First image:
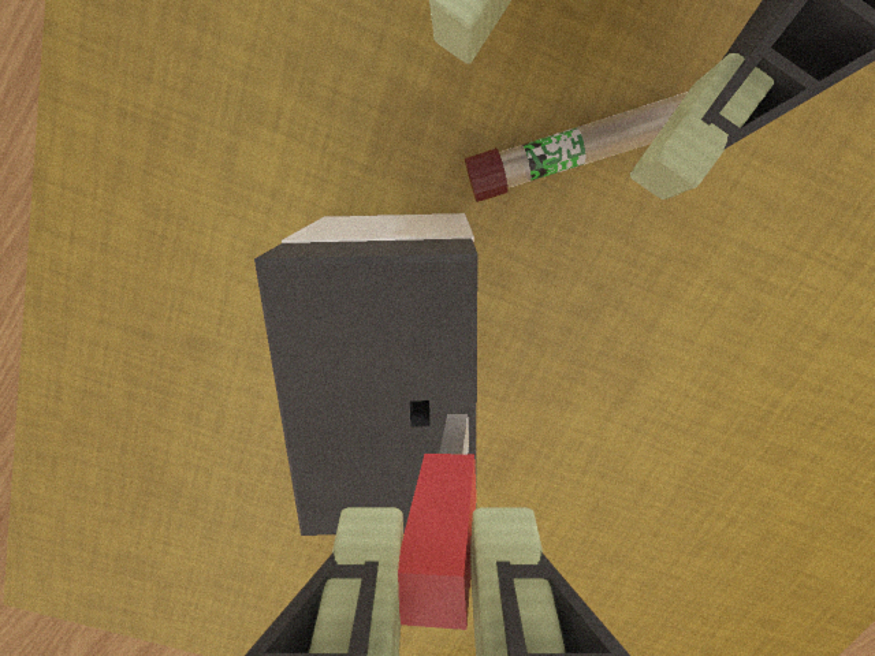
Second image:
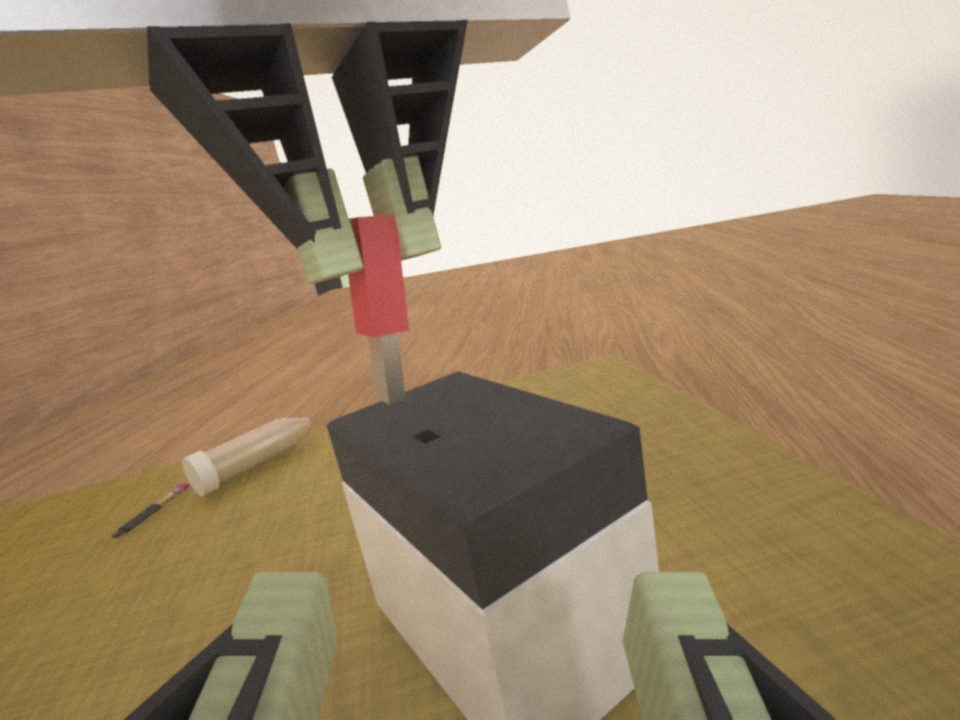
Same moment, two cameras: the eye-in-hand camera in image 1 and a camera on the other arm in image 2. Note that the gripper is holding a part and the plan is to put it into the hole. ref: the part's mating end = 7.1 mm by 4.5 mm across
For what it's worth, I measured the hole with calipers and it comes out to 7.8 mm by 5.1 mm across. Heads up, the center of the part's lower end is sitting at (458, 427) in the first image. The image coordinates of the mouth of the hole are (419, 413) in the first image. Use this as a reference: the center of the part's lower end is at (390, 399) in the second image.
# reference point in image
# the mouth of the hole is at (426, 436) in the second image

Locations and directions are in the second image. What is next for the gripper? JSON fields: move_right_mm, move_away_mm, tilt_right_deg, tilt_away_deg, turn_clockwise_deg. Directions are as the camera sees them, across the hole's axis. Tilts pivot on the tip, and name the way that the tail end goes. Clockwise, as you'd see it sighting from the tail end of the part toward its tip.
{"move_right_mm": 6.5, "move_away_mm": 9.2, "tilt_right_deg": -7, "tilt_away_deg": -2, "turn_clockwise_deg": 2}

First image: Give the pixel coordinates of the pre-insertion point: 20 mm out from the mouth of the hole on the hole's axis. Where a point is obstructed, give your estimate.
(416, 462)

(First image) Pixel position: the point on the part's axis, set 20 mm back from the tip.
(449, 487)

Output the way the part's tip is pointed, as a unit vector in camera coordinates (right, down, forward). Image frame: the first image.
[0.13, -0.35, 0.93]

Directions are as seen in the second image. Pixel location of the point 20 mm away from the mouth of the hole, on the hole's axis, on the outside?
(409, 367)

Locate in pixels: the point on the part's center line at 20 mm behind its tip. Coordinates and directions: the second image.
(380, 318)

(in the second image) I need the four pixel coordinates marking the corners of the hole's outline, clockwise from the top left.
(411, 436), (427, 429), (441, 436), (425, 443)

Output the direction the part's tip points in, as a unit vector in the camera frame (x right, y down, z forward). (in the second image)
[0.08, 0.97, 0.23]

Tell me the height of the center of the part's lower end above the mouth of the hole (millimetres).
16

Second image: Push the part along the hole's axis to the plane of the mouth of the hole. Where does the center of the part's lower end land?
(405, 456)

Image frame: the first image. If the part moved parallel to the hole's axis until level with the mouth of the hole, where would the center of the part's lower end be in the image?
(456, 392)
